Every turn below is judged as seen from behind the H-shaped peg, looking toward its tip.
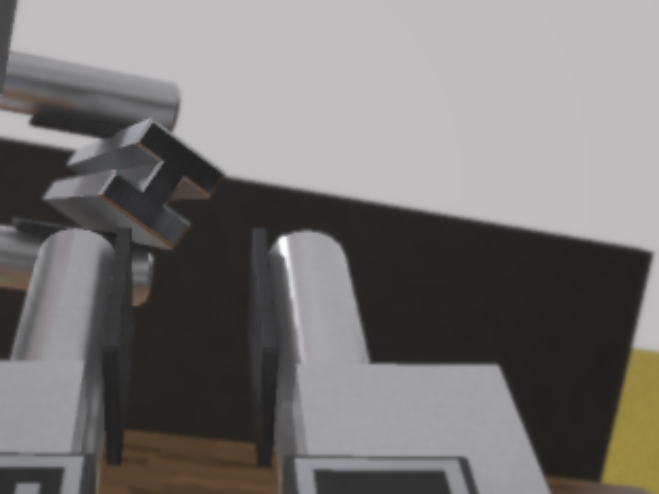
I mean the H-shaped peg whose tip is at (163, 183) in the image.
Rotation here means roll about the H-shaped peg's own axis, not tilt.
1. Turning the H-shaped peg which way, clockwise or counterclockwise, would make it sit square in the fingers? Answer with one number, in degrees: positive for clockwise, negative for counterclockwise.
26
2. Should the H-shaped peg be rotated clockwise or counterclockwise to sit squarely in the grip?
clockwise
